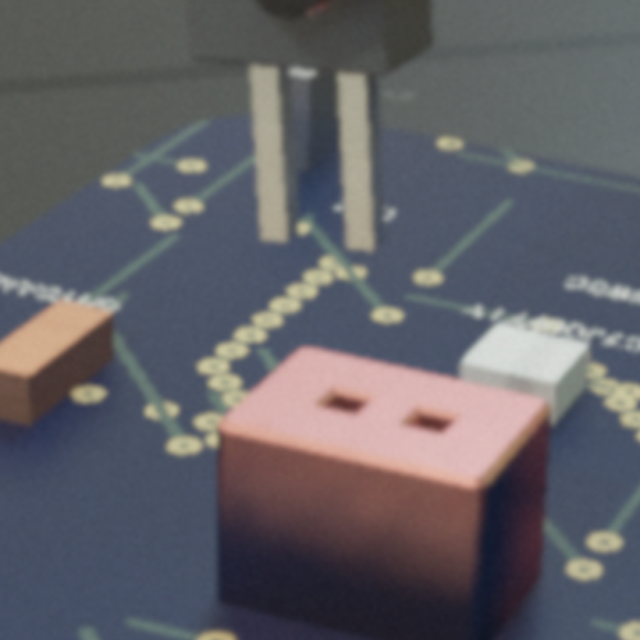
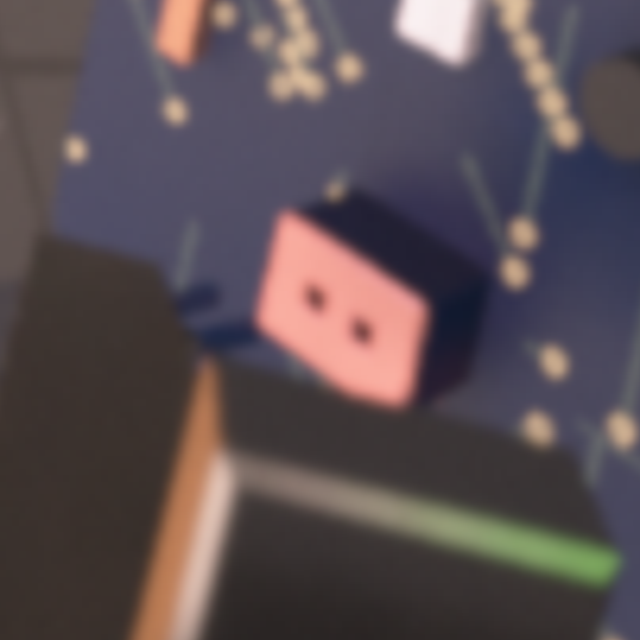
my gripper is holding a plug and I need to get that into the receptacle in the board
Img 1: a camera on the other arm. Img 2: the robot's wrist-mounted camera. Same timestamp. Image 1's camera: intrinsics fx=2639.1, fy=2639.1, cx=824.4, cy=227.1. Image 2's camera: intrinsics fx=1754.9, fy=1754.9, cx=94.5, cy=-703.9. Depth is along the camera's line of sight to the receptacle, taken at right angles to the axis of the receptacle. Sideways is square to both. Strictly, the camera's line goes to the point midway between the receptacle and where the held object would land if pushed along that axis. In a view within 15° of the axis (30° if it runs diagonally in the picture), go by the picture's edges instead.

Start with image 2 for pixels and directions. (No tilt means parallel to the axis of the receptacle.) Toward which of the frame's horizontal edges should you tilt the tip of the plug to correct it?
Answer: Toward the top edge
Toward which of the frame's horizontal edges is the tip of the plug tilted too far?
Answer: Toward the bottom edge
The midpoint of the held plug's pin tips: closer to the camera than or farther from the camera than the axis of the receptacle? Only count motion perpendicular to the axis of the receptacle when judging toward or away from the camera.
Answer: Farther
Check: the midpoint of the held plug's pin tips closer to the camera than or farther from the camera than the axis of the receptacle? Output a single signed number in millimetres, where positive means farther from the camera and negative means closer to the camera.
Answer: 2.5
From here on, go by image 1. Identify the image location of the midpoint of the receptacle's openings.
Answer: [387, 409]
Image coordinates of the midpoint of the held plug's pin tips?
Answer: [323, 240]
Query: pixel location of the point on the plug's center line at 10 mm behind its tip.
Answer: [313, 62]
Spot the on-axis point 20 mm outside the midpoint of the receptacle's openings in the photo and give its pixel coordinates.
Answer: [398, 69]
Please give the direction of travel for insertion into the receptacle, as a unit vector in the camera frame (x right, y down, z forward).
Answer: [-0.09, 0.91, 0.40]
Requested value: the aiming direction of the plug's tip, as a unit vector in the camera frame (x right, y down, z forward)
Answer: [-0.01, 0.95, 0.32]
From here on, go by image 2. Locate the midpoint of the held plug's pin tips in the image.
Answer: [235, 311]
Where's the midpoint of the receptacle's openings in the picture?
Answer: [336, 317]
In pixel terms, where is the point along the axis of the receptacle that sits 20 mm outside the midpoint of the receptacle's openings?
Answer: [189, 389]
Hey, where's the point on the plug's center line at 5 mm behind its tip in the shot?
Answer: [194, 321]
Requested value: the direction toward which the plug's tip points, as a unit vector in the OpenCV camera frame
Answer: [0.74, 0.20, 0.64]
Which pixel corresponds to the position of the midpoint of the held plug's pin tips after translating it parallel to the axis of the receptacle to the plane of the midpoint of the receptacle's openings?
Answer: [299, 282]
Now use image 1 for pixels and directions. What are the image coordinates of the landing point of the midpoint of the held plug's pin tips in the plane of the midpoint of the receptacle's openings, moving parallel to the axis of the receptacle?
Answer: [320, 388]
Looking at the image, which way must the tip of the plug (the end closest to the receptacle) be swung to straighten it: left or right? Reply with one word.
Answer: left
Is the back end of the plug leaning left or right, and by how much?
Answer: Left, 4°
